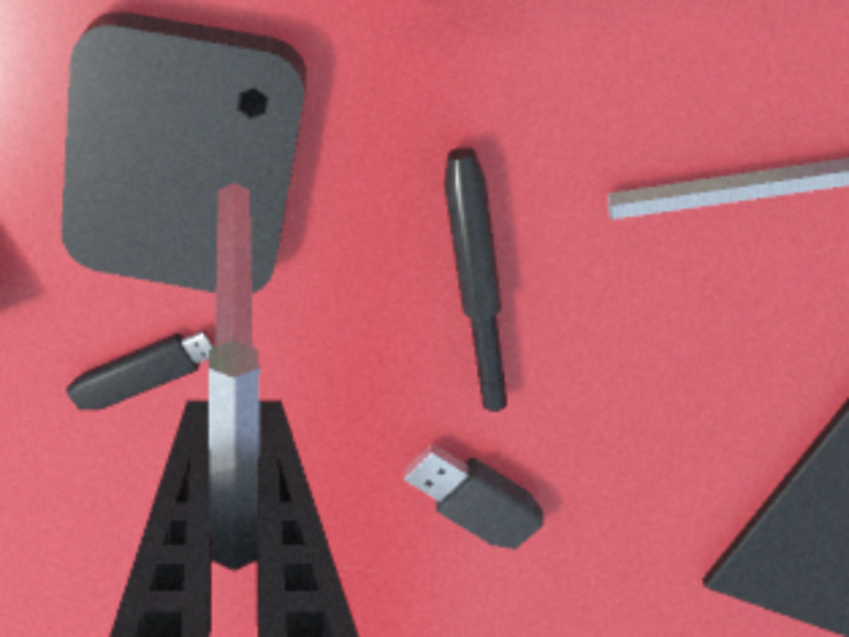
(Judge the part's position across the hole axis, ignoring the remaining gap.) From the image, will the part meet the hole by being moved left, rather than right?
Yes
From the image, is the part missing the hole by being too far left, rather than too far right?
No
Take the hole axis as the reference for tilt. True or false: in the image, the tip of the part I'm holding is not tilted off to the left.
False
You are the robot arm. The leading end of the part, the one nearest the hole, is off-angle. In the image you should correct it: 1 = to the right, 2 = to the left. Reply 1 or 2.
1
